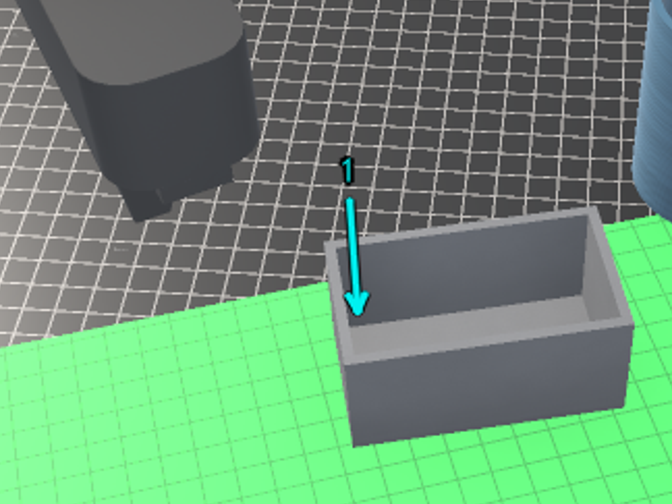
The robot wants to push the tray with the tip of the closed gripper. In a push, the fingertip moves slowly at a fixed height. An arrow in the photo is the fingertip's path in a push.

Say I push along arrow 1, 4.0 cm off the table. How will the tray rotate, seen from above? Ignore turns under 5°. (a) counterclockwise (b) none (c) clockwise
a
